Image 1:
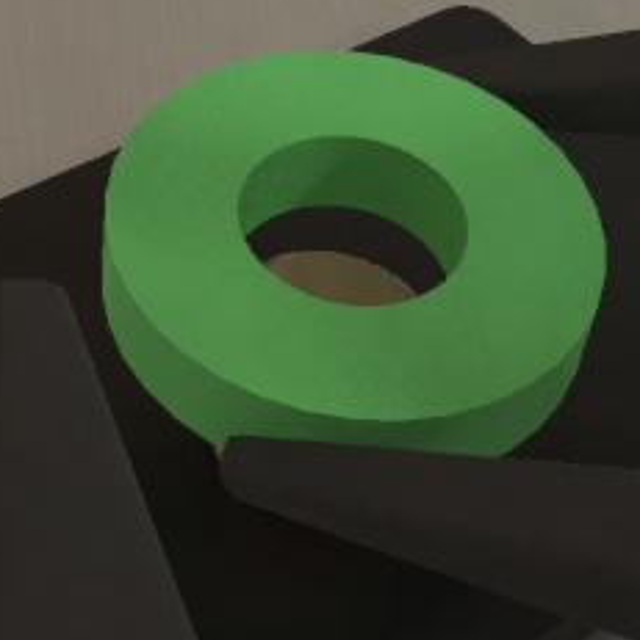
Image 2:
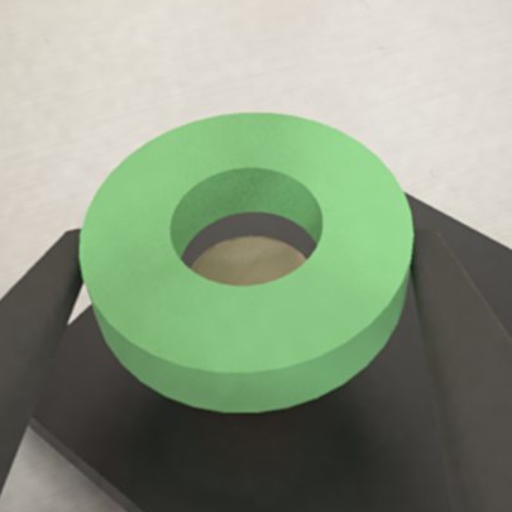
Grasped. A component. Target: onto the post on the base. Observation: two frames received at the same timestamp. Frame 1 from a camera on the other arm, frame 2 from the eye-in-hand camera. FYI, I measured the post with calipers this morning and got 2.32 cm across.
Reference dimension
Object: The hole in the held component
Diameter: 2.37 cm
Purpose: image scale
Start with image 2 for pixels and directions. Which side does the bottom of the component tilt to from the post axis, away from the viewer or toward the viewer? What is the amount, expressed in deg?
toward, 1°

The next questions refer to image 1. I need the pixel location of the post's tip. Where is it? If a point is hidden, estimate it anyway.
(333, 315)

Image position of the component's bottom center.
(339, 286)

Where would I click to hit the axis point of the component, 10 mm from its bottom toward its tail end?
(350, 224)

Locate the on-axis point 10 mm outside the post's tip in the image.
(346, 253)

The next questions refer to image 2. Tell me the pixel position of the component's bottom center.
(250, 266)

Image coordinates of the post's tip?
(251, 283)

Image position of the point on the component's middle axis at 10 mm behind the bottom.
(247, 227)

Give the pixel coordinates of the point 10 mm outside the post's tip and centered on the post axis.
(250, 247)

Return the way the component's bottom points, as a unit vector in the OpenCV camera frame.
[0.02, 0.73, 0.68]

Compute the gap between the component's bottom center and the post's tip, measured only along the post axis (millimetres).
4.8 mm

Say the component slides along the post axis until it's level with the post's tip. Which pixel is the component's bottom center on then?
(251, 283)

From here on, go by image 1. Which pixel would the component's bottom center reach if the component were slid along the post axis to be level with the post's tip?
(333, 316)
